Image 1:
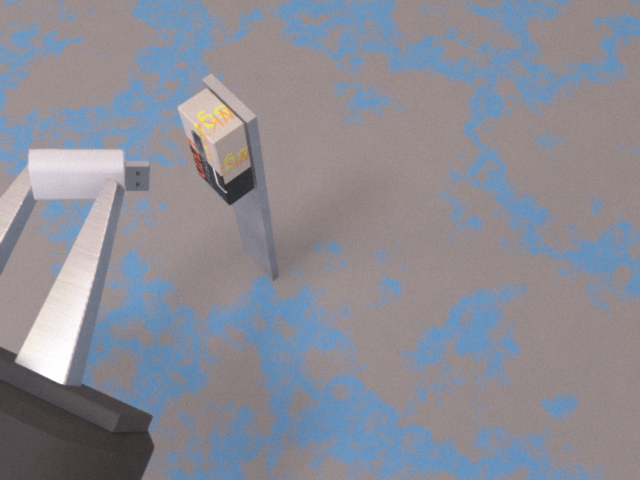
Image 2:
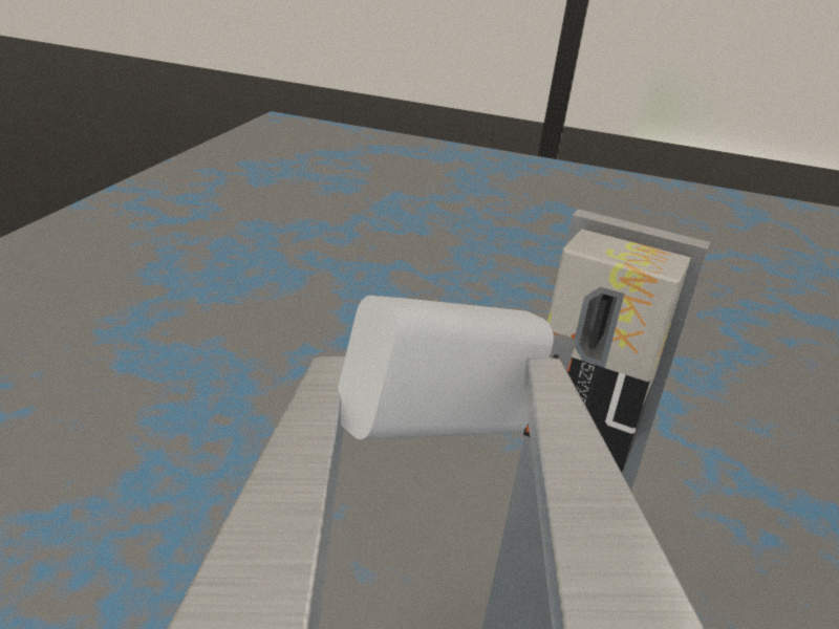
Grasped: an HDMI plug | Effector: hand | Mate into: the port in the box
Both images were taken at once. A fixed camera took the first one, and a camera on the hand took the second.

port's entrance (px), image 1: x=198, y=144
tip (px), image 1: x=149, y=174
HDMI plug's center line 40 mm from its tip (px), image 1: x=35, y=175
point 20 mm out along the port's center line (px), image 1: x=157, y=173
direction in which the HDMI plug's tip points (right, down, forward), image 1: [0.95, -0.04, 0.32]
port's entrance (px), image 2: x=596, y=326
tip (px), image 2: x=556, y=373
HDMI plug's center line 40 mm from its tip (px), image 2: x=370, y=367
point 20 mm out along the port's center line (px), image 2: x=569, y=369
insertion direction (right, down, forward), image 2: [0.44, -0.37, 0.82]
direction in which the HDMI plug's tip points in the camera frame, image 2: [0.78, 0.07, 0.62]
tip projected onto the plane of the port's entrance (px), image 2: x=589, y=323
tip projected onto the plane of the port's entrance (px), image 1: x=196, y=142

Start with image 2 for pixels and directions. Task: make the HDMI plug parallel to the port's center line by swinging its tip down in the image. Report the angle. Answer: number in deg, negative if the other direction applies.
-18.8

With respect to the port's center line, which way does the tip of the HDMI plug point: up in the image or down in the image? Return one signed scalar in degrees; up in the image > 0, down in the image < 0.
-18.8

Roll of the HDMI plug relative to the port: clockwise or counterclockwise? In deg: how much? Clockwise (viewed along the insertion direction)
counterclockwise, 3.7°

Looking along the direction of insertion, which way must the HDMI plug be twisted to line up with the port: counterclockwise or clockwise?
clockwise

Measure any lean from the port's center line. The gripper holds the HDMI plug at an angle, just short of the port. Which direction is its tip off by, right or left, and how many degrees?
Right, 27.7 degrees

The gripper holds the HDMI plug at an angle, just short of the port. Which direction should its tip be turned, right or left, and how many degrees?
Left, 27.7 degrees
